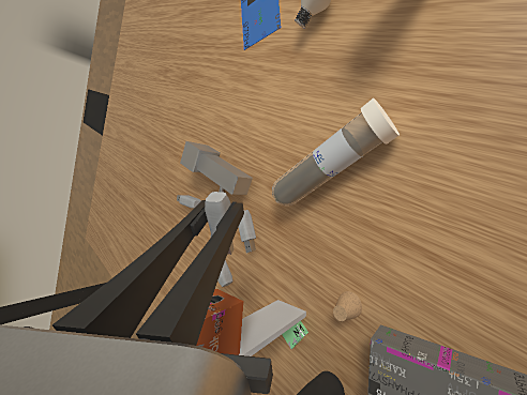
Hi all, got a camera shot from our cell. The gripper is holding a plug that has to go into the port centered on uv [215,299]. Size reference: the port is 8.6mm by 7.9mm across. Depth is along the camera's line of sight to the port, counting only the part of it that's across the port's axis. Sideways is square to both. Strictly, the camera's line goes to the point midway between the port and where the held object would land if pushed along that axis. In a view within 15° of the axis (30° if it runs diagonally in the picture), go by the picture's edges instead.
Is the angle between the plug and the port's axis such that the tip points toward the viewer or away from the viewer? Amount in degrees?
29° away

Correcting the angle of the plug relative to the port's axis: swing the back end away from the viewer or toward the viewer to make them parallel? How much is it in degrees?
29° away

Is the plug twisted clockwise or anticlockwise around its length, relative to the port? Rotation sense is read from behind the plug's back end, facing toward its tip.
anticlockwise

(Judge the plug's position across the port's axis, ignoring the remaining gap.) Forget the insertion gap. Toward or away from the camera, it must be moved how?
Toward the camera

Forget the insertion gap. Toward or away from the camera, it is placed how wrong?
Too far away from the camera

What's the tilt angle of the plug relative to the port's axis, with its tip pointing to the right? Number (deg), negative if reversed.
12

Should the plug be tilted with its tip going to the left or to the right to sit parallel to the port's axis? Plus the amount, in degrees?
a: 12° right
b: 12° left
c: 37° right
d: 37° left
b
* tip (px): (227, 250)
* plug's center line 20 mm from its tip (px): (222, 227)
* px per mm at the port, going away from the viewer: 0.7
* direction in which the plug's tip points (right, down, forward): [-0.04, 0.85, 0.52]
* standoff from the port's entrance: 31 mm
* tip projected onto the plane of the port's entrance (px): (224, 296)
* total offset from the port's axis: 6 mm
